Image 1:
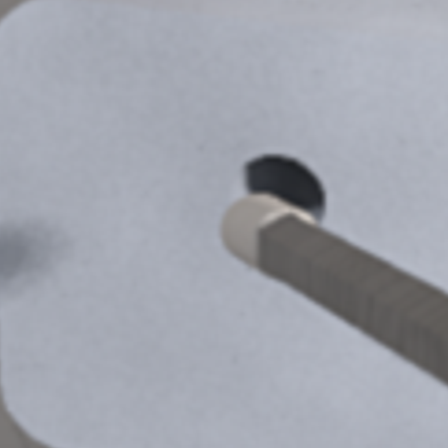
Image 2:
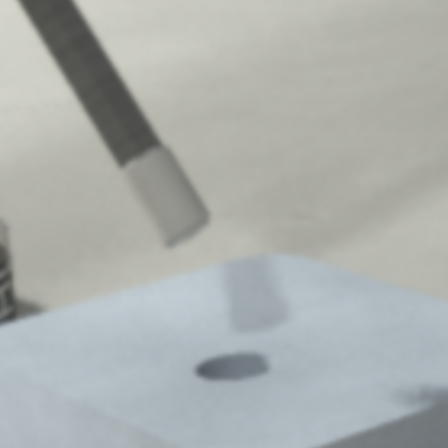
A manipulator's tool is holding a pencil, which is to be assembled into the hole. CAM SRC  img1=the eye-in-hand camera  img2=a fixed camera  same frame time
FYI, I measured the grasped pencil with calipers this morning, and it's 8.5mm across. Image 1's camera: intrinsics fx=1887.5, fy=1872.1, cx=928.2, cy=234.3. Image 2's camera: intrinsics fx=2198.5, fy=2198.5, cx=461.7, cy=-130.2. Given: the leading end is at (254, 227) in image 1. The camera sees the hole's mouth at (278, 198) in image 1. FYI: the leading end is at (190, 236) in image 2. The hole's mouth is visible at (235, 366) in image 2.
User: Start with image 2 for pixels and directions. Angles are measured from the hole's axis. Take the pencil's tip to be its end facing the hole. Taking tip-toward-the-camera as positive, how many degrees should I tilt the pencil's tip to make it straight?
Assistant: -22 degrees
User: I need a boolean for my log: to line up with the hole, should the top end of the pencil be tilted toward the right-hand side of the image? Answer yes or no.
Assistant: yes
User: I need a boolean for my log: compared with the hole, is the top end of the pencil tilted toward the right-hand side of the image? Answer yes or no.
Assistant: no
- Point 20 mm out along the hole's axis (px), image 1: (231, 253)
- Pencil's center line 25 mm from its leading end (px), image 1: (317, 263)
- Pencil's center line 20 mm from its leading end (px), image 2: (122, 125)
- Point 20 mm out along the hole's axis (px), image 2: (225, 239)
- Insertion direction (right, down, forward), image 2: [0.07, 0.99, 0.11]
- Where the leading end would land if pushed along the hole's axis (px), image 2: (201, 369)
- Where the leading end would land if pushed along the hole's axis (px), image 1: (302, 171)
